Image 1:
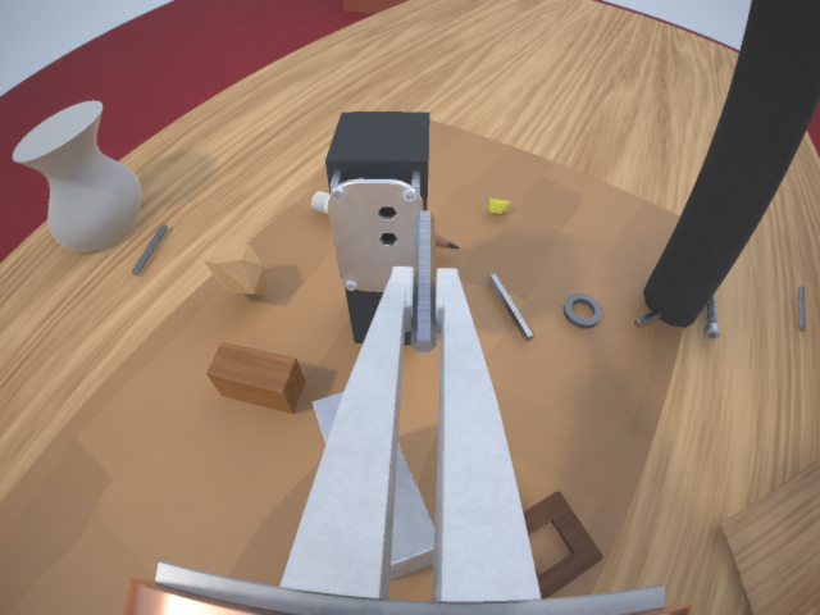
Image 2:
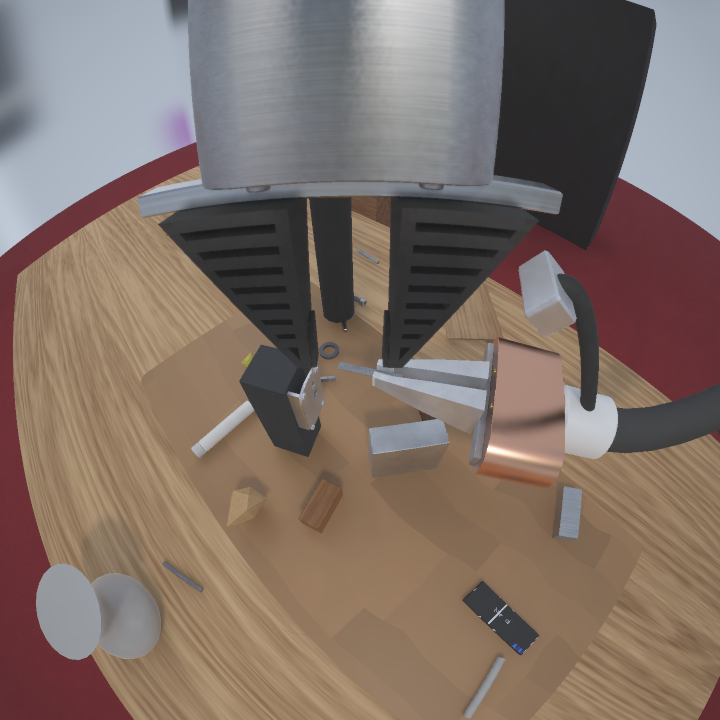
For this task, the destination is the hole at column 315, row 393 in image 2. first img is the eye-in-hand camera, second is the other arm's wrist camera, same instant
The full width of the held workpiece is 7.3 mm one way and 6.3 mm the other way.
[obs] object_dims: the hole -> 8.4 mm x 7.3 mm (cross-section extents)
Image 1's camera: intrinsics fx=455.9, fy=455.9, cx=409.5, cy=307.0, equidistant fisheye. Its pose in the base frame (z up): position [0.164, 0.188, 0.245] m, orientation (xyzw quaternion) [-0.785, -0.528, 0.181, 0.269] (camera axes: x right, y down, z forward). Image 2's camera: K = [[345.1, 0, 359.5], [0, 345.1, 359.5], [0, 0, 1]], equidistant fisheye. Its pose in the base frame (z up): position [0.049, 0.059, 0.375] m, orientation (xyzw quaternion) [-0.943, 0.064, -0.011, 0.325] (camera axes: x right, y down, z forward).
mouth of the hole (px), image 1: (388, 239)
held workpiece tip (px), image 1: (424, 217)
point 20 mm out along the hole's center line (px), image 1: (385, 272)
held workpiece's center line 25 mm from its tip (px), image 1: (424, 266)
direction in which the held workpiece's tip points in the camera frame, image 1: [0.03, -0.78, 0.63]
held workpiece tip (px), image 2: (338, 365)
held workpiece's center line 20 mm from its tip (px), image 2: (360, 370)
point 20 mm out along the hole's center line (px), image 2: (335, 398)
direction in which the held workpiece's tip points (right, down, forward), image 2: [-0.96, -0.20, 0.21]
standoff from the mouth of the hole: 20 mm
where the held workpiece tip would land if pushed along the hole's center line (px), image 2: (317, 360)
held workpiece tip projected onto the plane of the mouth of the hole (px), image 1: (425, 184)
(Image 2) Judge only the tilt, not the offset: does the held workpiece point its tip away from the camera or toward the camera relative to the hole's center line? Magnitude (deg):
1° away
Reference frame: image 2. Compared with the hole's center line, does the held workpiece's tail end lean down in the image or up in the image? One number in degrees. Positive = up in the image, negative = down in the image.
1
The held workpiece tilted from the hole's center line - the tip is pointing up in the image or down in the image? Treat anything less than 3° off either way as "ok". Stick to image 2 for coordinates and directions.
ok
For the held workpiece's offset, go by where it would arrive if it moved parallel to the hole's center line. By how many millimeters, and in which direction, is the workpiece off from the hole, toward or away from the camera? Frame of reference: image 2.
18 mm toward the camera
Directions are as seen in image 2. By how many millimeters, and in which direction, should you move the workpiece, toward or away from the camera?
18 mm away from the camera
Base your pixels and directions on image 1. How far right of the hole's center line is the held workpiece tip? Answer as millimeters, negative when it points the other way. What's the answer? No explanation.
14
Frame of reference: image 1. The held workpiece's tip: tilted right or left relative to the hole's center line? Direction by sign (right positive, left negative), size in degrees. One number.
-1
